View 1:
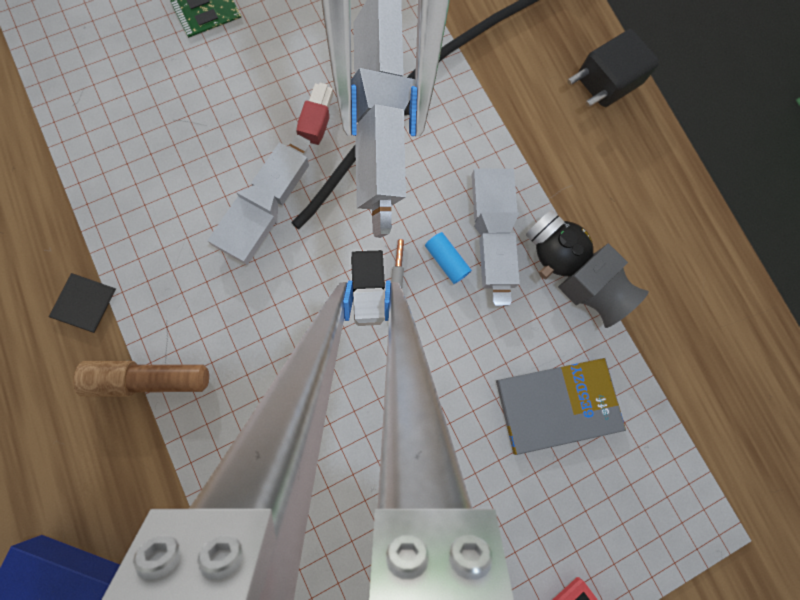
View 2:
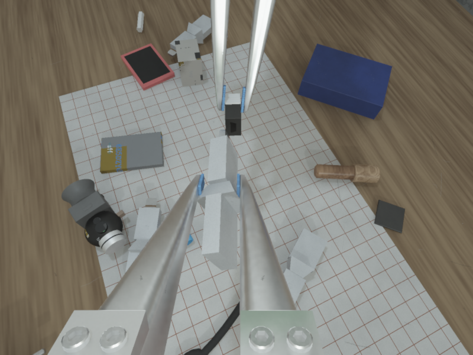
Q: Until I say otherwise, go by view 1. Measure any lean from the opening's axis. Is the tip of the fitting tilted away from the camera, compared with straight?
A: Yes
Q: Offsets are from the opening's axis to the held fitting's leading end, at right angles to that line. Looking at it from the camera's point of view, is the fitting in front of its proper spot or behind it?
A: front
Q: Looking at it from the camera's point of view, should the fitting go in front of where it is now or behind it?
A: behind
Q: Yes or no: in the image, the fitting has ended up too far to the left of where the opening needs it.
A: No
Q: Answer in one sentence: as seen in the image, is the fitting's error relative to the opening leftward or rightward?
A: Its error is rightward.
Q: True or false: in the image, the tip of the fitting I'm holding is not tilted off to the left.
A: False
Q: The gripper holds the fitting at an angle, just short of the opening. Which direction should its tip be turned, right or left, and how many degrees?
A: Right, 2 degrees
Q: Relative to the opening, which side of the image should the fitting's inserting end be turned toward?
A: Right
